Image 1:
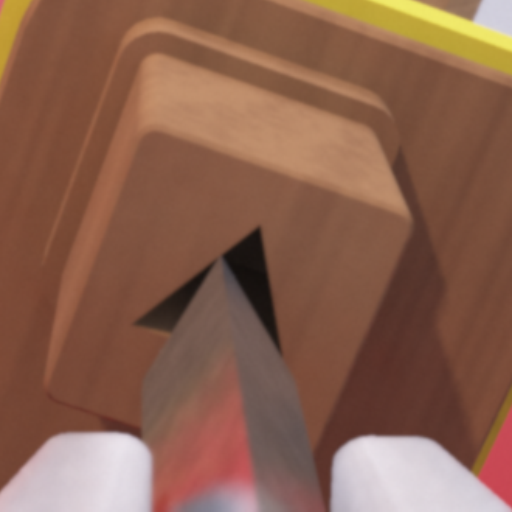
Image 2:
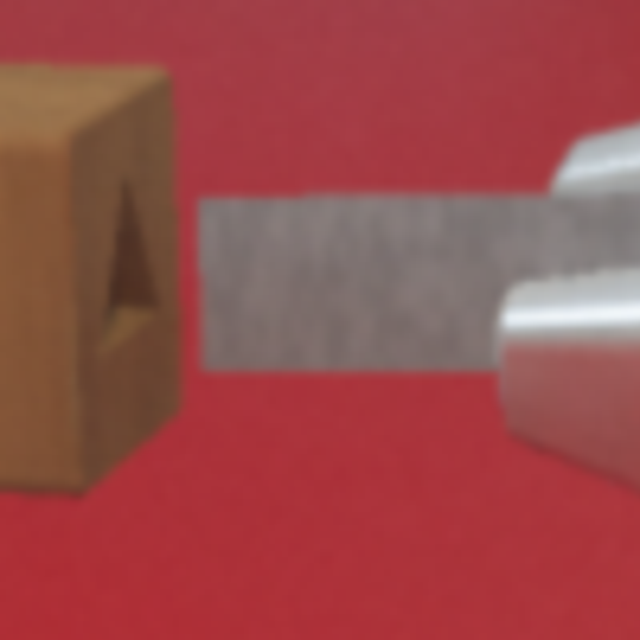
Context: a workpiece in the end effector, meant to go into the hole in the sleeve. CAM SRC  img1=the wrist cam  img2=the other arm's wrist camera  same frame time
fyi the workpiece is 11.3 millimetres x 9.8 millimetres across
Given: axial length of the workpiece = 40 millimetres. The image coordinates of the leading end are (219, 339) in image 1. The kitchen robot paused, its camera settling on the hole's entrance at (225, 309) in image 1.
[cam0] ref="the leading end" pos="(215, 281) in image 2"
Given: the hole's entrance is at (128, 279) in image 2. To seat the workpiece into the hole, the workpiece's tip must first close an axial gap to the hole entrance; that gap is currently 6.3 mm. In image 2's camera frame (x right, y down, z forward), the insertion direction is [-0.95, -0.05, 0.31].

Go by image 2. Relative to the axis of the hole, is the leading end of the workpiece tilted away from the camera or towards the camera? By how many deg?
away, 1°
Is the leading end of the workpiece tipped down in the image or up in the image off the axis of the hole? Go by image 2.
down
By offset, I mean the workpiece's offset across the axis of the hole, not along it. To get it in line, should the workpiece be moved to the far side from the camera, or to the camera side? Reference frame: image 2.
To the far side from the camera, 0.9 mm.
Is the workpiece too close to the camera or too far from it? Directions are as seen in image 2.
Too close
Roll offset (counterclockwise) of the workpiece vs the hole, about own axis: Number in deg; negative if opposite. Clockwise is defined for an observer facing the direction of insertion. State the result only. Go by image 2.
20
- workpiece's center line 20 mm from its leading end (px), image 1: (235, 474)
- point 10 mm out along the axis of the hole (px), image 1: (230, 369)
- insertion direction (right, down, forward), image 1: [0.00, -0.28, 0.96]
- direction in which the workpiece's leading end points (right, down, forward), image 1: [-0.02, -0.24, 0.97]
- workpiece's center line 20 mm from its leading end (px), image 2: (509, 280)
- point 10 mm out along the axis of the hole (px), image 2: (272, 285)
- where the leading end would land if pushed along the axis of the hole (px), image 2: (124, 277)
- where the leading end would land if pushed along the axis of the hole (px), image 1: (216, 302)
